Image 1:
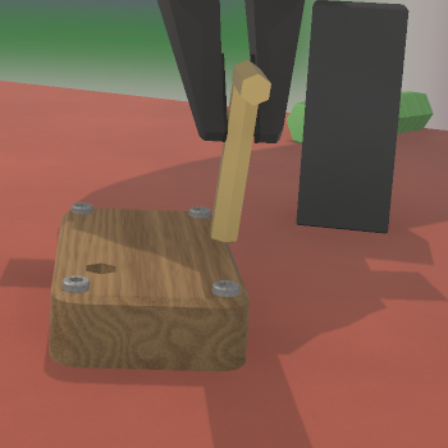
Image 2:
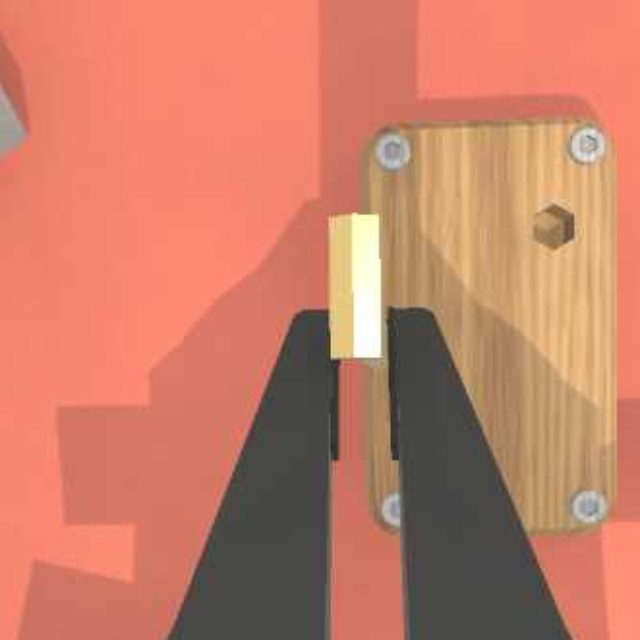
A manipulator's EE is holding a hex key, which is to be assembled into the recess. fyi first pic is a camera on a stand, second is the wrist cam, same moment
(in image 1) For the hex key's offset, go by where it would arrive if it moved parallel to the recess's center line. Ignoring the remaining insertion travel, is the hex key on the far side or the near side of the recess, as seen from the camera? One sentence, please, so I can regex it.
It is on the far side.

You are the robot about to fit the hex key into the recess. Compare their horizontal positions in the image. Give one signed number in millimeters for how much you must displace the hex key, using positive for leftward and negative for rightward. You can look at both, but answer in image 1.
+29 mm

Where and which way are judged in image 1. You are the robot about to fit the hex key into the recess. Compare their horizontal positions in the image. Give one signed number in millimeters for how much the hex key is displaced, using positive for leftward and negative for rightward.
-29 mm

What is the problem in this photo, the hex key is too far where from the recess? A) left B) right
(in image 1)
B

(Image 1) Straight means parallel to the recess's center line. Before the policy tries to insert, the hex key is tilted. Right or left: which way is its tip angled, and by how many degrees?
Left, 5 degrees

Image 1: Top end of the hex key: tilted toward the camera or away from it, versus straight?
Toward
